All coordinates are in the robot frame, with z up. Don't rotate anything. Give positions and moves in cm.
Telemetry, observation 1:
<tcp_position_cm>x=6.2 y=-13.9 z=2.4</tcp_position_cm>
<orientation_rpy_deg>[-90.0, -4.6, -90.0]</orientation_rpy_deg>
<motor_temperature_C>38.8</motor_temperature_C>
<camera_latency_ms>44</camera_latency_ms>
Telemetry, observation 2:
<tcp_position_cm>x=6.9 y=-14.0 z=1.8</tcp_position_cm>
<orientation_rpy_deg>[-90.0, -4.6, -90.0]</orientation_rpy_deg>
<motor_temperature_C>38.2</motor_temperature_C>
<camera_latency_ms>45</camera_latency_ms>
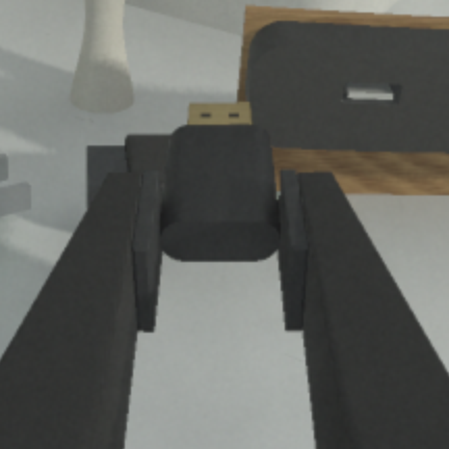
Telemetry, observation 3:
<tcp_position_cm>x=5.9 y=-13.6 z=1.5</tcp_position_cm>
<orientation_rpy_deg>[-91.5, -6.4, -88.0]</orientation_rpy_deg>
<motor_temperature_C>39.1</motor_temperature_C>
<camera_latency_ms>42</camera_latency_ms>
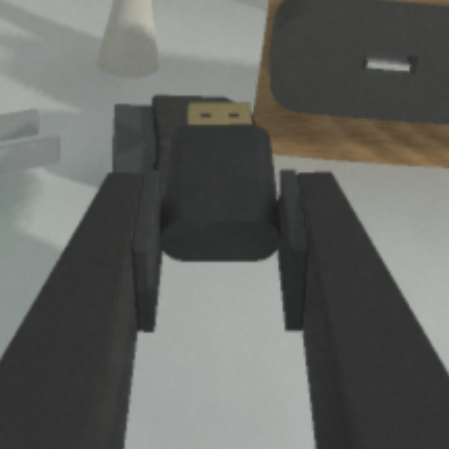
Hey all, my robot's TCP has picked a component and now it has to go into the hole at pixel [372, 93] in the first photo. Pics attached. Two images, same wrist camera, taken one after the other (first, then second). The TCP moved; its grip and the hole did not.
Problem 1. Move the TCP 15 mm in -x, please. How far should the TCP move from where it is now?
x=-1.5 y=0.0 z=0.0
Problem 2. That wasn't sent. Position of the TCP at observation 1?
x=6.2 y=-13.9 z=2.4
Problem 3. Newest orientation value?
[-91.5, -6.4, -88.0]
